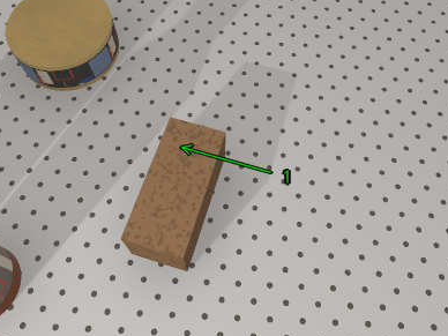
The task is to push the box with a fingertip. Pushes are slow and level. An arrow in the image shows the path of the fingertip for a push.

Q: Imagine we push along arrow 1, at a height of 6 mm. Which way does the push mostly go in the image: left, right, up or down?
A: left

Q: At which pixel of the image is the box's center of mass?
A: (178, 193)

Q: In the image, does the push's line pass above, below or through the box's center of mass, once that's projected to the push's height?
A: Above it

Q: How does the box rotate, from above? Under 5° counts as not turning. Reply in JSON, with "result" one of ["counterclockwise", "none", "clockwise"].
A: {"result": "counterclockwise"}
